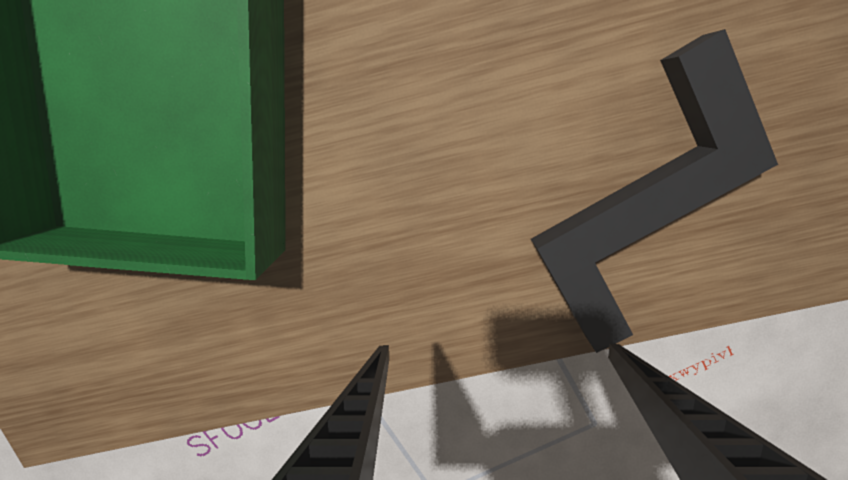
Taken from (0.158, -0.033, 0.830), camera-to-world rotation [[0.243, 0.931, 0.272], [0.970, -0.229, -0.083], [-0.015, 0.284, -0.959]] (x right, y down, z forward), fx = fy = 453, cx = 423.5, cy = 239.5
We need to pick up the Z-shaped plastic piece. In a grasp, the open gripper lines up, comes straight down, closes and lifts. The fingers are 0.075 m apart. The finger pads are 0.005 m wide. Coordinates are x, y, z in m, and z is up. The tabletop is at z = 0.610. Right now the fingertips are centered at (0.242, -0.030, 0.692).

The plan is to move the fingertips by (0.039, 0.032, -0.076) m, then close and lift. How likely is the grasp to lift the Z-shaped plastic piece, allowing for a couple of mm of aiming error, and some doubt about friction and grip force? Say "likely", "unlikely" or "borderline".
borderline
